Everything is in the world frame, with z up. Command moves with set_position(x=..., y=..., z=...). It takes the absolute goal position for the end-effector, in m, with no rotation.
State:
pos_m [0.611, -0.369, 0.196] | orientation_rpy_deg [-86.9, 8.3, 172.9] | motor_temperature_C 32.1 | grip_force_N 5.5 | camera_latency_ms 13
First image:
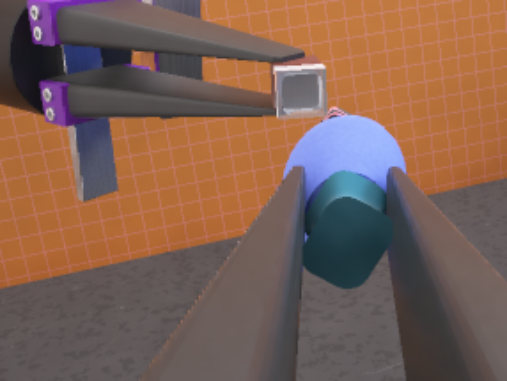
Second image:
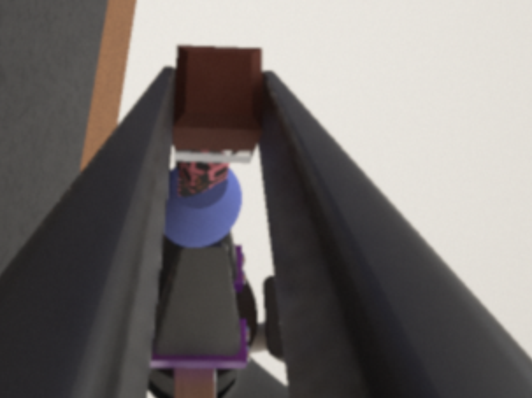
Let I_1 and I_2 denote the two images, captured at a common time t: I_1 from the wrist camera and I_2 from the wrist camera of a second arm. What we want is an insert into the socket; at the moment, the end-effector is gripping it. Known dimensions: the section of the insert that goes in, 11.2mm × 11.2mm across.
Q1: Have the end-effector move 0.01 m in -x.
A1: set_position(x=0.601, y=-0.369, z=0.196)
